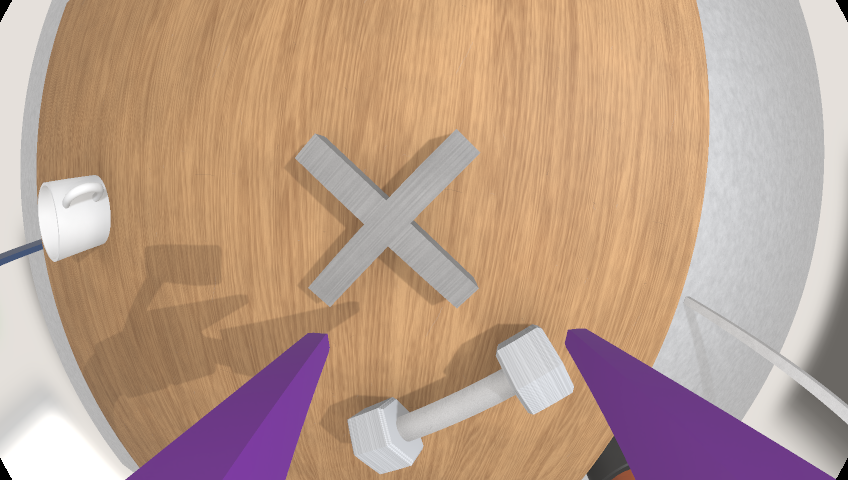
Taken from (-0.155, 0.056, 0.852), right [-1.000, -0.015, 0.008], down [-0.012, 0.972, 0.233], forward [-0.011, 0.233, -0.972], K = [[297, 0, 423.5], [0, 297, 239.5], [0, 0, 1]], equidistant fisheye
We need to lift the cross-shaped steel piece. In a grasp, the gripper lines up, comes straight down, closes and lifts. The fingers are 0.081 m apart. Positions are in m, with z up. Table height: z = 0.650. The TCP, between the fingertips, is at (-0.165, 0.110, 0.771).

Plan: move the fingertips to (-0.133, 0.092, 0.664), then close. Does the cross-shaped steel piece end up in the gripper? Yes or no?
Yes

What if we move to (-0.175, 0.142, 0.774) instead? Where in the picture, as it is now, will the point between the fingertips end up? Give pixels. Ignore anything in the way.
(473, 414)

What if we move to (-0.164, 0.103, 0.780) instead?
(451, 340)

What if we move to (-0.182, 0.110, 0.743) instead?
(484, 305)

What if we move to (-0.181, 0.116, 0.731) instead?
(476, 305)

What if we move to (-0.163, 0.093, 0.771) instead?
(446, 295)

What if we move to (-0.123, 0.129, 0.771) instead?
(330, 382)

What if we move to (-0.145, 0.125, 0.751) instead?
(394, 346)
